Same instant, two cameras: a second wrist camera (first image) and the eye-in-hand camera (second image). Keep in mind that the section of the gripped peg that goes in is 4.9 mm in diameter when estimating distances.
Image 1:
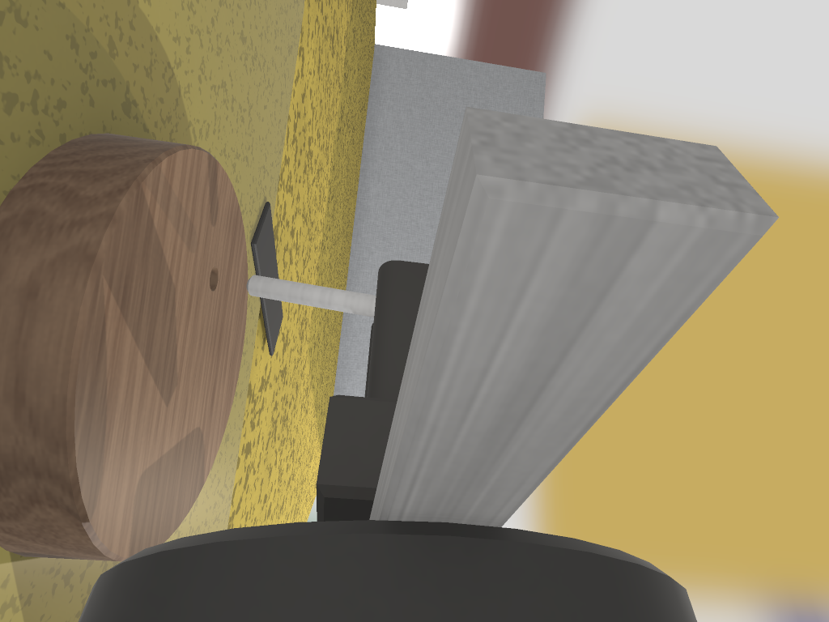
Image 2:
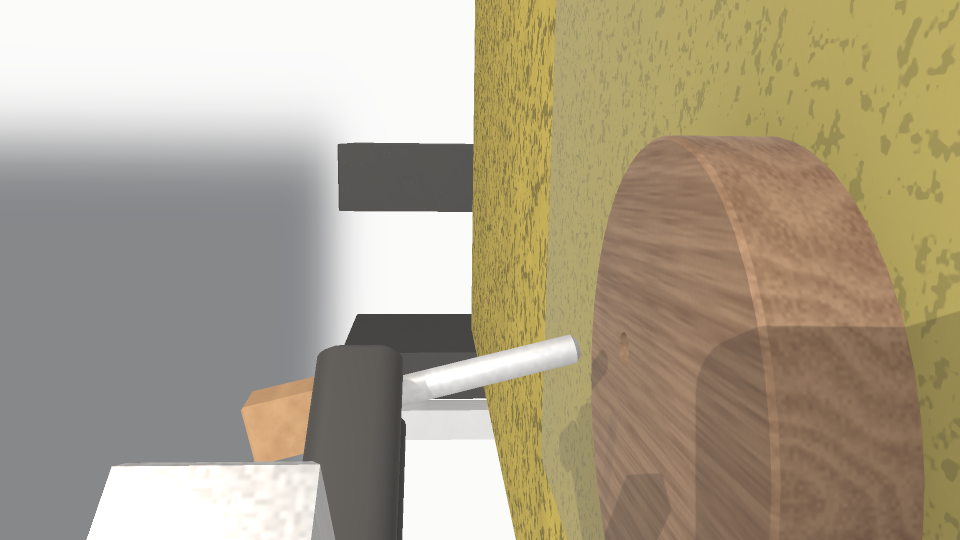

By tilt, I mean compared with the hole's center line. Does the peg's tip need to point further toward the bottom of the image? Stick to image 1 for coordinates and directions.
Yes

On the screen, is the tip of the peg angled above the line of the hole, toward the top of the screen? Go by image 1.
Yes

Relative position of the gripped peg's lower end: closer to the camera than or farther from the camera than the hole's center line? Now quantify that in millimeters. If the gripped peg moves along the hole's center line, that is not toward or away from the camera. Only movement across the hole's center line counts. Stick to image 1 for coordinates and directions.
0.3 mm farther

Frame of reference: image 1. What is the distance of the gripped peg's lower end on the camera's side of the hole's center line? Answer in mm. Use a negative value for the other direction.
-0.3

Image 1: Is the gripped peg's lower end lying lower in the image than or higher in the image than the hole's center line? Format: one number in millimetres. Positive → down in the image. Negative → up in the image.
0.4

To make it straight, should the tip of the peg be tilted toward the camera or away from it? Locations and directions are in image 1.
The tip should be tilted 13° toward the camera.

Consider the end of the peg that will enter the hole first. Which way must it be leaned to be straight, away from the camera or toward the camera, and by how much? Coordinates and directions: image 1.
Toward the camera, 13°

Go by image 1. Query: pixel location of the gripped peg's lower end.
(250, 284)

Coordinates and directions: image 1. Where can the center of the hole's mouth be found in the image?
(214, 278)

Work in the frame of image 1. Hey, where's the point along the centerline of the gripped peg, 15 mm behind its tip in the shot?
(311, 295)

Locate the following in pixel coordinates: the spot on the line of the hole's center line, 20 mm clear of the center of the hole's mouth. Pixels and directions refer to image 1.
(301, 288)

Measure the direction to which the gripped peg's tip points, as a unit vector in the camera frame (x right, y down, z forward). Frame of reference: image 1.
[-0.98, -0.17, 0.12]

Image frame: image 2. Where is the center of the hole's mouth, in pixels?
(623, 348)

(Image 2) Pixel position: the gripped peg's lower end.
(577, 347)

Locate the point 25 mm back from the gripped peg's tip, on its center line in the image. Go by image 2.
(433, 383)

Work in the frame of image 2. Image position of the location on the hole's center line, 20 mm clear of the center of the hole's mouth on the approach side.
(506, 349)

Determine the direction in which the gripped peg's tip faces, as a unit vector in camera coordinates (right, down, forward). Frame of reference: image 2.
[0.97, -0.23, 0.10]

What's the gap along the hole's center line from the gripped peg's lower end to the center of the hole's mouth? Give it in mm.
8.1 mm

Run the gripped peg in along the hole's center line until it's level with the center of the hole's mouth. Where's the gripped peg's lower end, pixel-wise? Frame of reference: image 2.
(624, 347)

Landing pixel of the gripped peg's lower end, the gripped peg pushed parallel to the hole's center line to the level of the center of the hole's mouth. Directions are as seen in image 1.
(214, 280)
